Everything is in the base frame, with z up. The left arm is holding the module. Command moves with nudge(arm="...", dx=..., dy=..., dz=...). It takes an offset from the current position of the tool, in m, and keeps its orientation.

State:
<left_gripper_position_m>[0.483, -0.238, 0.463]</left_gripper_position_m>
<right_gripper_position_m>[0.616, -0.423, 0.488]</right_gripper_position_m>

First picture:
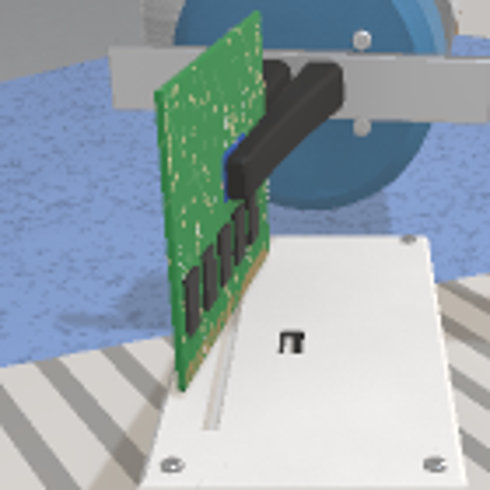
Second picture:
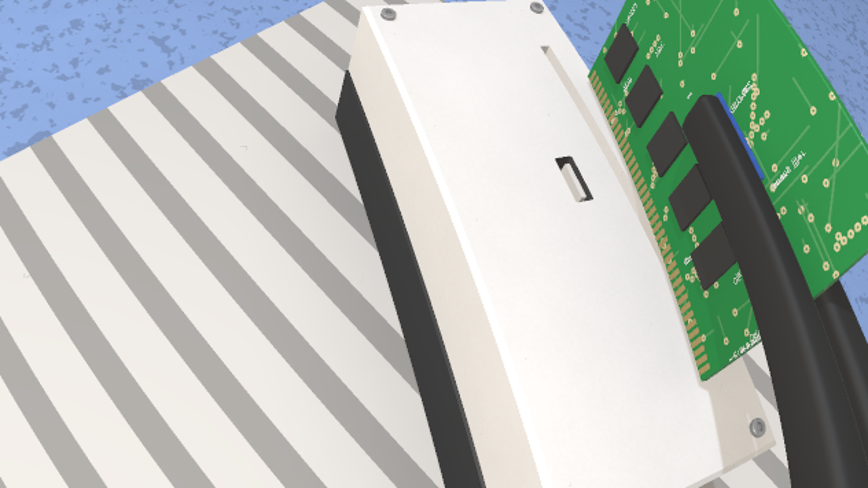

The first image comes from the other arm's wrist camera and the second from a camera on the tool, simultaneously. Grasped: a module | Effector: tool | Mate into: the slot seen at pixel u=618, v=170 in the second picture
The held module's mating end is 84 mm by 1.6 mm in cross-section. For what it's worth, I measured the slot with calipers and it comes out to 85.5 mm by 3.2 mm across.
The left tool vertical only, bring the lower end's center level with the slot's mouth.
nudge(arm="left", dx=0.000, dy=0.000, dz=-0.002)
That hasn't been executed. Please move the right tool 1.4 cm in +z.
nudge(arm="right", dx=0.000, dy=0.000, dz=0.014)
